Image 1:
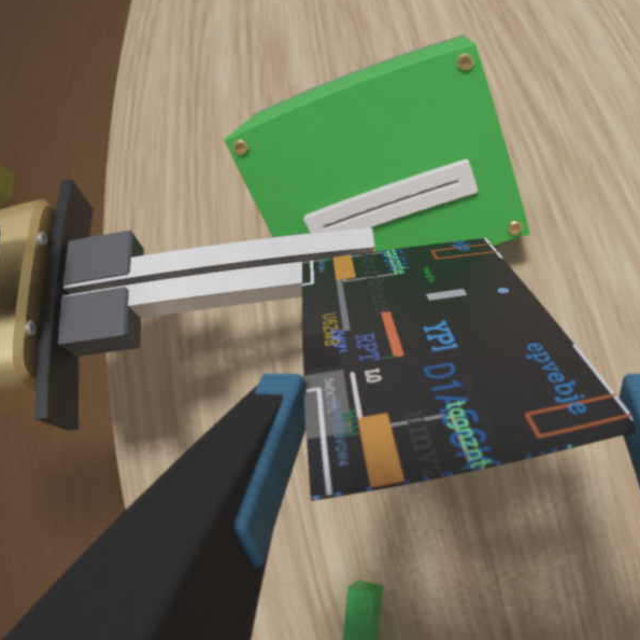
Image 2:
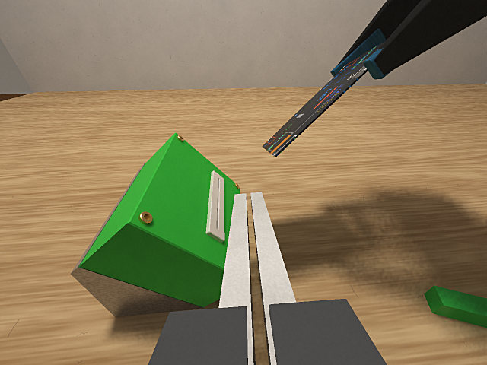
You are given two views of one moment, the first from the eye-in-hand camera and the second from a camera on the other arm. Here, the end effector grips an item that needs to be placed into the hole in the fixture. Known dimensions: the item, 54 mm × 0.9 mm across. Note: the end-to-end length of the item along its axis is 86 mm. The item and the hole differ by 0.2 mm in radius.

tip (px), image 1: (395, 249)
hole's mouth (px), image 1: (389, 204)
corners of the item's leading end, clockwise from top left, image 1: (306, 261), (480, 238), (480, 240), (306, 264)
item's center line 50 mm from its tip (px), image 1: (434, 341)
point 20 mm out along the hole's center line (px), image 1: (387, 225)
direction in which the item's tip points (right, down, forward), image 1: [-0.25, -0.52, 0.81]
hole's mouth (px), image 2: (218, 199)
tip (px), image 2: (267, 150)
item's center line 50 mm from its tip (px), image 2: (326, 93)
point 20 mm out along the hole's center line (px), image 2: (238, 184)
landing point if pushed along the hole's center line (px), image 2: (214, 192)
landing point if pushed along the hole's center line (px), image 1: (399, 190)
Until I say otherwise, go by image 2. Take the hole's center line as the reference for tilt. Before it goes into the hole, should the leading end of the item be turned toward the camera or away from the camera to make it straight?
away
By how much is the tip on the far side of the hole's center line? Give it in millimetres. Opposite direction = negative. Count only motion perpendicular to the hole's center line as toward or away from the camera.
2.7
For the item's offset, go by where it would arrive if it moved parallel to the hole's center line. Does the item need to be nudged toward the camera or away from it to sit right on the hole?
Toward it
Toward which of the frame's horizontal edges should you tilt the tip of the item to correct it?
Toward the top edge
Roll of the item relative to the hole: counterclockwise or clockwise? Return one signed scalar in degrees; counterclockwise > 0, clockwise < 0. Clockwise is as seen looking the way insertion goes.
-17
